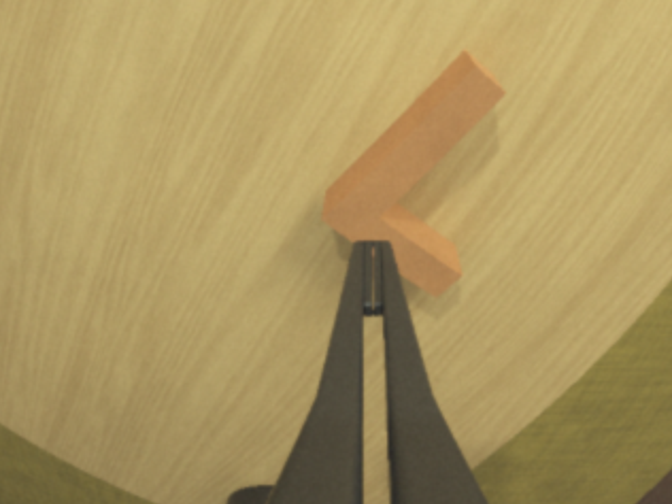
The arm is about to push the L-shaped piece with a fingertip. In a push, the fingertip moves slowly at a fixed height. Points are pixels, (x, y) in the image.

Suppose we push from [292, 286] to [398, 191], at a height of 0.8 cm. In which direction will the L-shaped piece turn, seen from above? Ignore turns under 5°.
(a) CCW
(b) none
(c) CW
b
